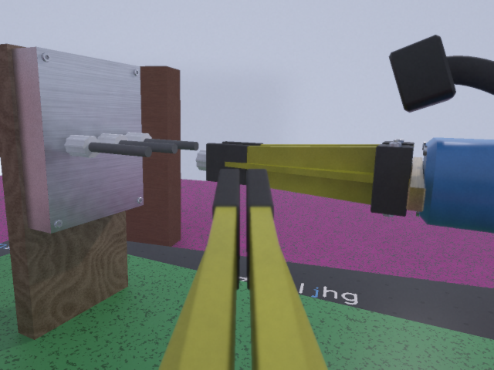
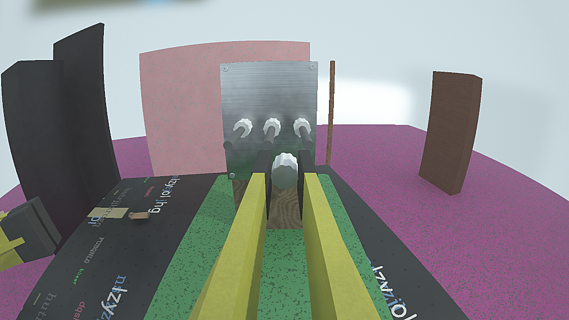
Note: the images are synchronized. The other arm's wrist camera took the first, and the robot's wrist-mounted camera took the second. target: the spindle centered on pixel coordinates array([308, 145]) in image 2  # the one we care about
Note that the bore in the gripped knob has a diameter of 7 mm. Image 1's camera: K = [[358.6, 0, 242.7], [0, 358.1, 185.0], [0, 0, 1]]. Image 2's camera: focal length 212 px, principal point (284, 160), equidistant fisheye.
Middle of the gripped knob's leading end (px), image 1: (201, 159)
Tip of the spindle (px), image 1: (196, 146)
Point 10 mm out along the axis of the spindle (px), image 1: (207, 147)
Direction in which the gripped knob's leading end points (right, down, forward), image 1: [-0.88, -0.15, 0.45]
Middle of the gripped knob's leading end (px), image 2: (285, 164)
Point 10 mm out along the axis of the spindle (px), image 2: (310, 150)
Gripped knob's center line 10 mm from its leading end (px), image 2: (284, 171)
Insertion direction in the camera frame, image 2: [0.00, -0.36, 0.93]
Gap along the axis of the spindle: 14.7 mm
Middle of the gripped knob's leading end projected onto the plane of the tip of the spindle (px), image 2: (285, 156)
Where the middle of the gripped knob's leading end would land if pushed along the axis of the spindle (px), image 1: (184, 158)
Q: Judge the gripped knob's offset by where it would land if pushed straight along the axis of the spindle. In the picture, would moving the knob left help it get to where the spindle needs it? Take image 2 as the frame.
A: No
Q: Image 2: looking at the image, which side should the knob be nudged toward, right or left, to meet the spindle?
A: right
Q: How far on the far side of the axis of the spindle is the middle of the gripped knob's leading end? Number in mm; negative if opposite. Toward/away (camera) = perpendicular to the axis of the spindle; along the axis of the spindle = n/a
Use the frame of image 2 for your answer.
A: 4.6
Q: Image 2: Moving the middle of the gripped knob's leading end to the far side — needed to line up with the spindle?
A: No
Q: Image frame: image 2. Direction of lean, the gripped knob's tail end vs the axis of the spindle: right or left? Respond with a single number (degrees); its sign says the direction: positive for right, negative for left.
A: -3
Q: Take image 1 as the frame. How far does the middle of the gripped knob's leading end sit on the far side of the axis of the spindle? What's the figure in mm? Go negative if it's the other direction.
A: -14.5
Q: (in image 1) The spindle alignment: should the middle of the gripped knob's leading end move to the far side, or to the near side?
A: Far side
